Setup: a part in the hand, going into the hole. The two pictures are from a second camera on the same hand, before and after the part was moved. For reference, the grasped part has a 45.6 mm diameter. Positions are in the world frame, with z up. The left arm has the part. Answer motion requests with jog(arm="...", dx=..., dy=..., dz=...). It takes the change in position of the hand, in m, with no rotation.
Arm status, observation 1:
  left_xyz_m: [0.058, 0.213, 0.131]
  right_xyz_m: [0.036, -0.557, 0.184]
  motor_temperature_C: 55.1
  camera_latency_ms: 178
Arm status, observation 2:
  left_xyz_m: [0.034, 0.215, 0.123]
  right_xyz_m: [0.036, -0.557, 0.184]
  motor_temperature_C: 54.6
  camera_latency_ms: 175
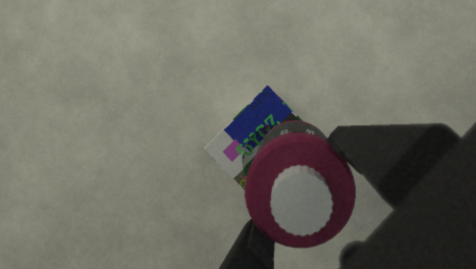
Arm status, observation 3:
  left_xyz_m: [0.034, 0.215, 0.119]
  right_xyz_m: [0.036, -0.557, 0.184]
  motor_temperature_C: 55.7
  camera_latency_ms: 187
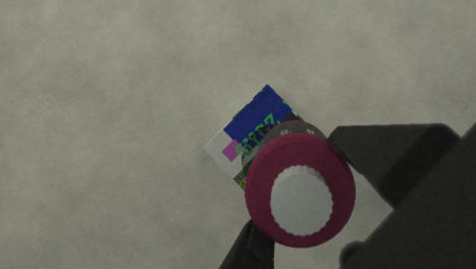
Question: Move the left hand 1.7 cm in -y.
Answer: jog(arm="left", dx=0.000, dy=-0.017, dz=0.000)
